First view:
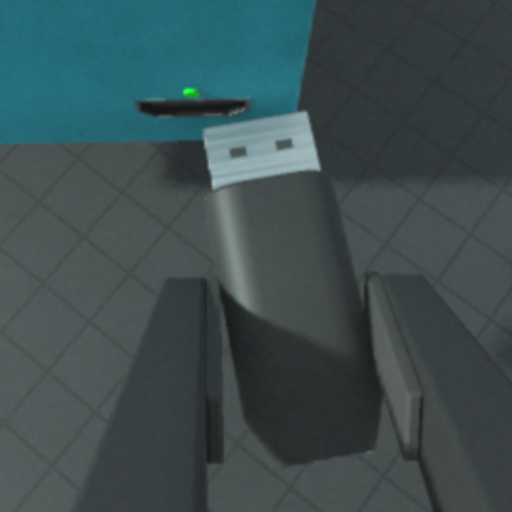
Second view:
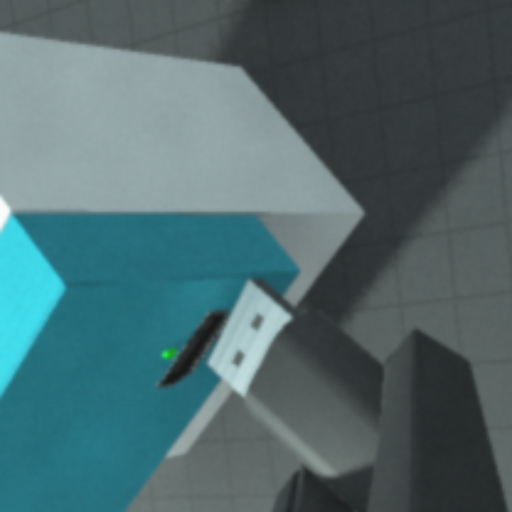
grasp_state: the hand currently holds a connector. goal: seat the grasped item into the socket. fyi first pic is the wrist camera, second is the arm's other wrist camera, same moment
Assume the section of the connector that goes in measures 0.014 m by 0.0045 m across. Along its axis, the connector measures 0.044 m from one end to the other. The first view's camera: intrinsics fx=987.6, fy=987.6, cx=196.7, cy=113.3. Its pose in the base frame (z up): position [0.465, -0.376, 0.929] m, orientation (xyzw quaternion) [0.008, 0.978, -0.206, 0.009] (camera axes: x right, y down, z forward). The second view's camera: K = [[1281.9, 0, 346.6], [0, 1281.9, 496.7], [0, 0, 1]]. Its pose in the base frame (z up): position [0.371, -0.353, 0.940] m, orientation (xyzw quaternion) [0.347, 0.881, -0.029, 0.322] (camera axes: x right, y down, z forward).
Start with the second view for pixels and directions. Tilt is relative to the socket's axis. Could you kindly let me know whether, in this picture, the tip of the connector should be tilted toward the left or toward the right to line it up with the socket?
The tip should be tilted toward the right.
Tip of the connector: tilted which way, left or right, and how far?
9° to the left
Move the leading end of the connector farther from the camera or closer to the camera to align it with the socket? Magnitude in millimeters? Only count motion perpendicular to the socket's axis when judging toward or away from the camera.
4.4 mm farther
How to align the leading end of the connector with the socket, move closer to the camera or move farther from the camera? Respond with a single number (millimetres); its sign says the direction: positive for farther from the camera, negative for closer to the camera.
4.4
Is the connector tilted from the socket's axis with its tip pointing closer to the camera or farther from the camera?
Farther
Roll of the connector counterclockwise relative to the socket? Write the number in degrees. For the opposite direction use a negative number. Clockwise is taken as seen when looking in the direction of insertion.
0
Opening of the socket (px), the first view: (192, 108)
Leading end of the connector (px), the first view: (254, 124)
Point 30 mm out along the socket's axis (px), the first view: (195, 329)
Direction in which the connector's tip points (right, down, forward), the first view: [-0.17, -0.91, 0.37]
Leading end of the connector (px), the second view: (237, 319)
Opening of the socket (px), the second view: (195, 349)
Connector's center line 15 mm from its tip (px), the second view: (312, 387)
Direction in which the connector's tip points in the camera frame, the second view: [-0.69, -0.64, 0.33]
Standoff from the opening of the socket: 2.5 mm
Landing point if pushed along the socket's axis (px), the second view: (226, 307)
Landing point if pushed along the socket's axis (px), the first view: (253, 108)
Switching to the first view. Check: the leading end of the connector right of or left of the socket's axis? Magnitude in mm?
8.3 mm right
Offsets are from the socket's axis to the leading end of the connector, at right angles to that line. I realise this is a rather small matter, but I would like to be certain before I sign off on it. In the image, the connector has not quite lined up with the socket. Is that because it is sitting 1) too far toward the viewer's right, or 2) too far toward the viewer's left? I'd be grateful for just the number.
1
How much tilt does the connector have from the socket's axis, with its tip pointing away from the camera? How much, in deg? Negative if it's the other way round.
-2
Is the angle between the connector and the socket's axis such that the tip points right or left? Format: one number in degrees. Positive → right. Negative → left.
-9
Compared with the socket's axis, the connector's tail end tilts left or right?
Right
